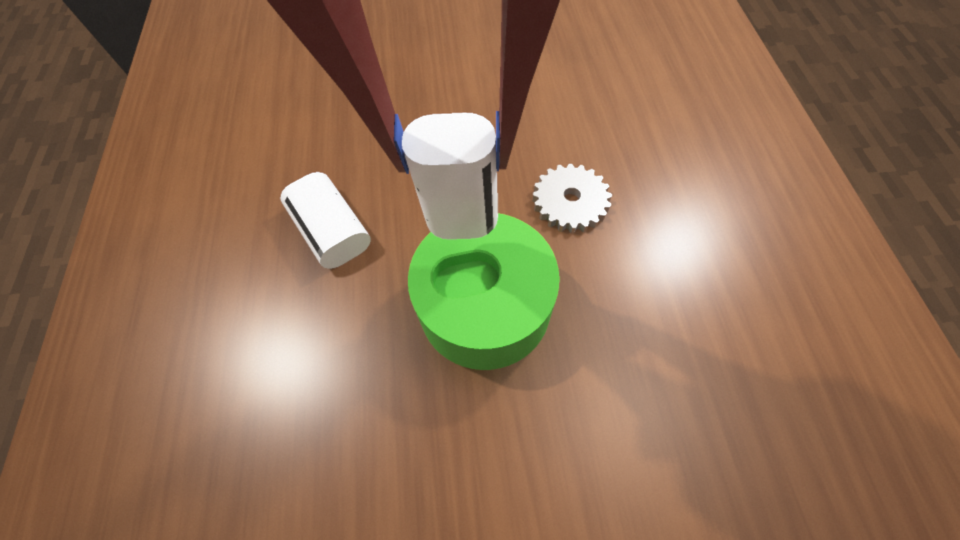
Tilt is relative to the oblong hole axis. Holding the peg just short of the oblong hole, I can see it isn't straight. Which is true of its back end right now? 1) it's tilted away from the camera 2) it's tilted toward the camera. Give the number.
2
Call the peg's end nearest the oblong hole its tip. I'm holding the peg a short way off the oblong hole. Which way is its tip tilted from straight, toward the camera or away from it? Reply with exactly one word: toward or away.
away
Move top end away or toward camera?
away
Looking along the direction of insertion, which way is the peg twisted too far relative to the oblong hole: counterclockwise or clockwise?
clockwise
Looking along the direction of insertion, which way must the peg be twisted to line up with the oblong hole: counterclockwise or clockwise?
counterclockwise
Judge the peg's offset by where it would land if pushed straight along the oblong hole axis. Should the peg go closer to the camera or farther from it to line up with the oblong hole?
Closer
